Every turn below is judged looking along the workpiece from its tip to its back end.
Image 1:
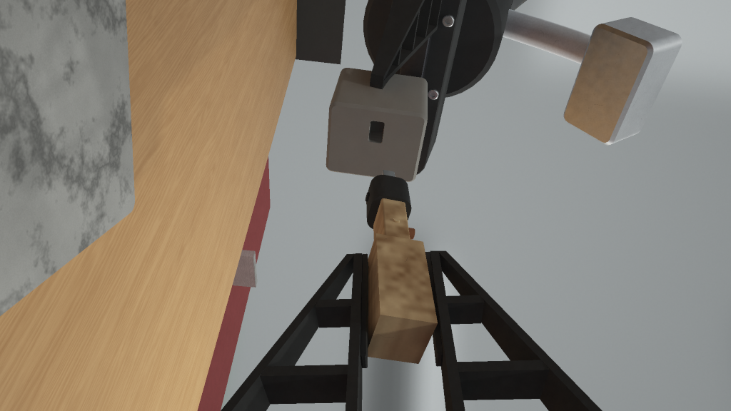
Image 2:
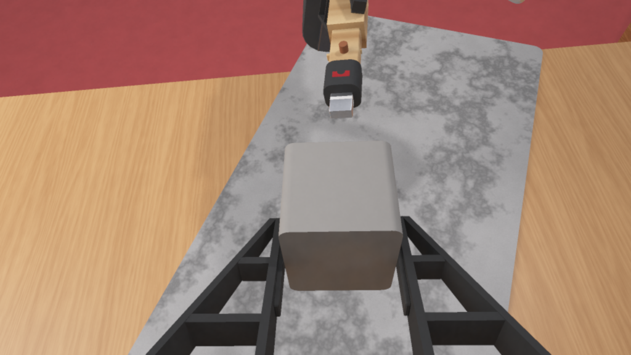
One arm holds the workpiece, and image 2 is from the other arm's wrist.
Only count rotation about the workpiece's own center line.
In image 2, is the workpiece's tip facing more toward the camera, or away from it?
Toward

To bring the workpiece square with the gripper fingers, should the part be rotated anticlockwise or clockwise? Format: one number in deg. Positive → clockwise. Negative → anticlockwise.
17
